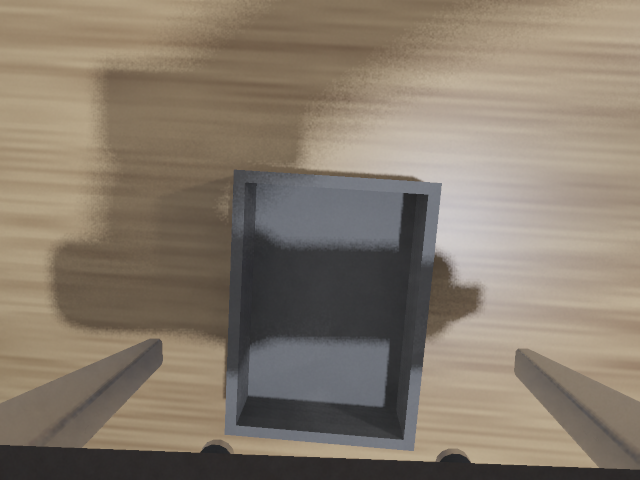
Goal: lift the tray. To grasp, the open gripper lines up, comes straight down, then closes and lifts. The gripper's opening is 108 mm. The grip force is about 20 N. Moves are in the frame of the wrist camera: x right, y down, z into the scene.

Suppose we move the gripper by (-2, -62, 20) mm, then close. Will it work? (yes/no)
no

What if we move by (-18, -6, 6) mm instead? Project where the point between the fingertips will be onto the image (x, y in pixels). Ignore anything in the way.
(277, 333)

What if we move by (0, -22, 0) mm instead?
(335, 283)

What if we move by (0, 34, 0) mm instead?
(335, 466)

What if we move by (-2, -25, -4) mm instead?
(330, 275)
